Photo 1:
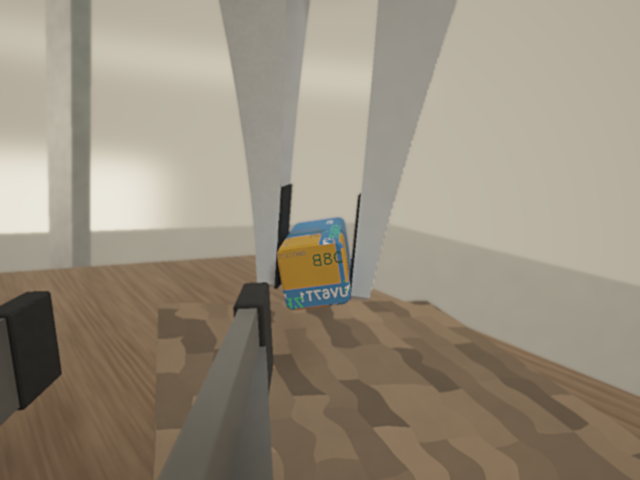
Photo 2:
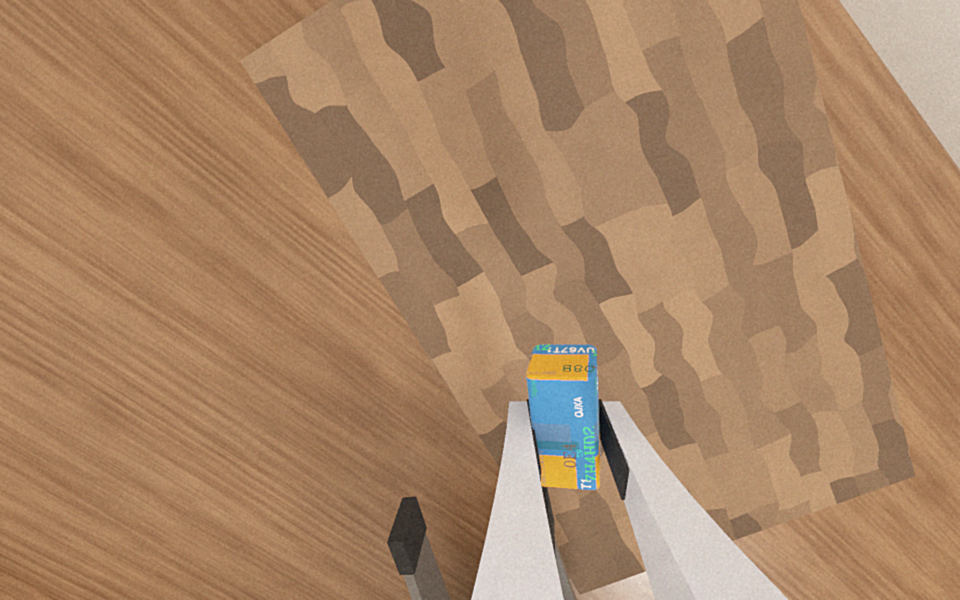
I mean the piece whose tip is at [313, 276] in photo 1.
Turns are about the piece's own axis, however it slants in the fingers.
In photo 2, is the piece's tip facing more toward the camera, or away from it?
away
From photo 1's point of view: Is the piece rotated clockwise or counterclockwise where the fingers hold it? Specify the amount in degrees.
counterclockwise, 13.6°
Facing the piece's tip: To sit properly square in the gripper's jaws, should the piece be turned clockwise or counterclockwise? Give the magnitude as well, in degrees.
clockwise, 13.6°
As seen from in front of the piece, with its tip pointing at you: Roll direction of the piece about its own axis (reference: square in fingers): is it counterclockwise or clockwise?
counterclockwise
